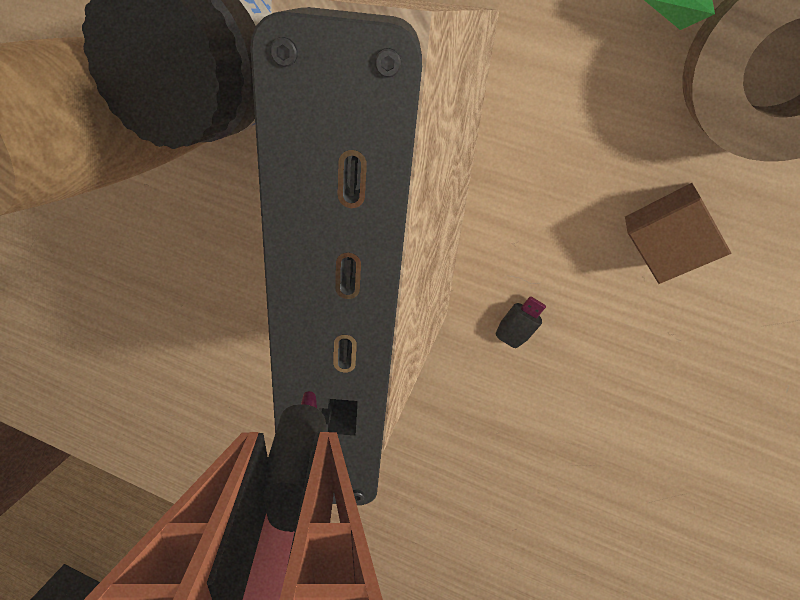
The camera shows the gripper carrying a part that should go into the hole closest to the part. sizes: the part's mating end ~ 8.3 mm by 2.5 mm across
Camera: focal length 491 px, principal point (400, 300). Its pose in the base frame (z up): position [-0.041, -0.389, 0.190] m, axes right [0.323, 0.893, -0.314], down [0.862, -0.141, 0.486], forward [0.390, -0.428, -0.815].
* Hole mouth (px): (344, 353)
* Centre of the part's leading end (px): (311, 406)
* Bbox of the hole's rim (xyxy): [337, 338, 352, 368]
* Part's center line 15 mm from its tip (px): (297, 463)
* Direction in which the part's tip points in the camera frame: [0.00, -0.49, 0.87]
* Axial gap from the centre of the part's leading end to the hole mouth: 13.9 mm
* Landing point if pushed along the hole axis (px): (321, 362)
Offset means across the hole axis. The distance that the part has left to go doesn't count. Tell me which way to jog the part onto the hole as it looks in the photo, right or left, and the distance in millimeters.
Right, 4.8 millimeters
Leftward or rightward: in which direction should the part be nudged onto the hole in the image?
Rightward
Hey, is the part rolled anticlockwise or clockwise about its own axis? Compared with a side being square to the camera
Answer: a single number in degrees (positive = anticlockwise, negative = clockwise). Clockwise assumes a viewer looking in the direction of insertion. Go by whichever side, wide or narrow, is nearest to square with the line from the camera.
+15
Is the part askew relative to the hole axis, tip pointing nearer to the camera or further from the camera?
Further
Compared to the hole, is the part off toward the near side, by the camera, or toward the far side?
Toward the far side, 3.7 mm.
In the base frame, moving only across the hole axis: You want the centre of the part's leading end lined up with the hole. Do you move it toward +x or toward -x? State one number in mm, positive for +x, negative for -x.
-0.6
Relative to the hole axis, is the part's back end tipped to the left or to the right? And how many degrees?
0°
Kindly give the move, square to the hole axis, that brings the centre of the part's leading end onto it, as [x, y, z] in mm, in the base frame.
[-0.6, 5.8, -1.6]
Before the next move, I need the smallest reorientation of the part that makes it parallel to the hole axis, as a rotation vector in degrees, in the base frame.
[2, 3, -1]
